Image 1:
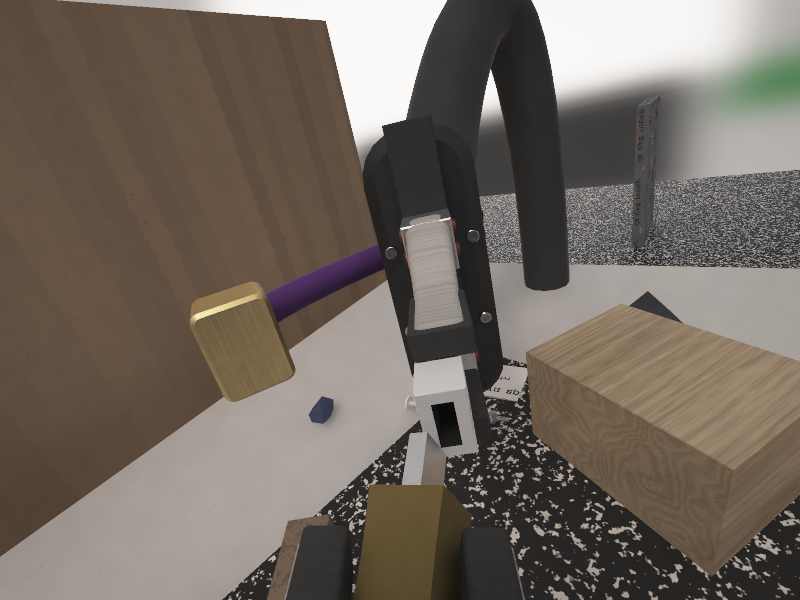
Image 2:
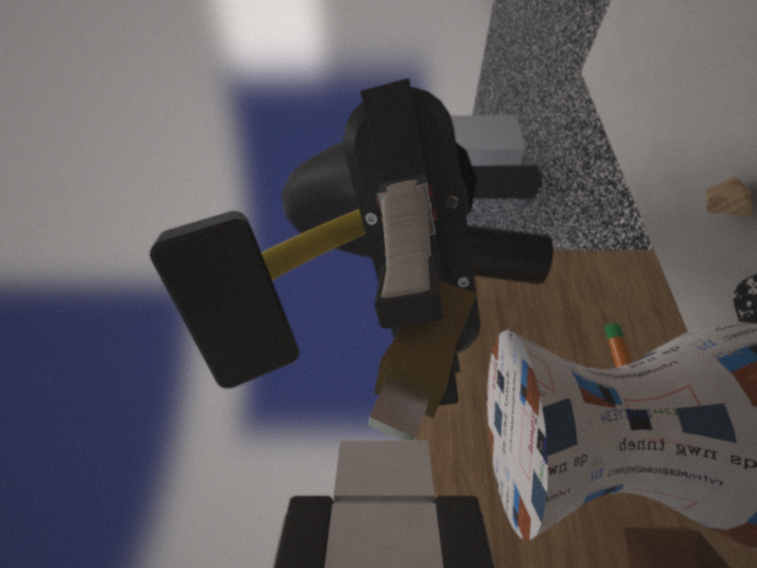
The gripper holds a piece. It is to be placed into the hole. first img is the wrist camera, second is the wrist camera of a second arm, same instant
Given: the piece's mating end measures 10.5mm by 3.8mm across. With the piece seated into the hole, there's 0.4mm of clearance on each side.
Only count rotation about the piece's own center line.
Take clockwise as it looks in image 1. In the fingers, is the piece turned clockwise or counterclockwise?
Counterclockwise
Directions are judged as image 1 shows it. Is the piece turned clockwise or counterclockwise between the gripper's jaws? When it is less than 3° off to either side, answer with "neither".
Counterclockwise
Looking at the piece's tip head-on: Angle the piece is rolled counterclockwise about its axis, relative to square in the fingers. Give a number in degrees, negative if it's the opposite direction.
-25
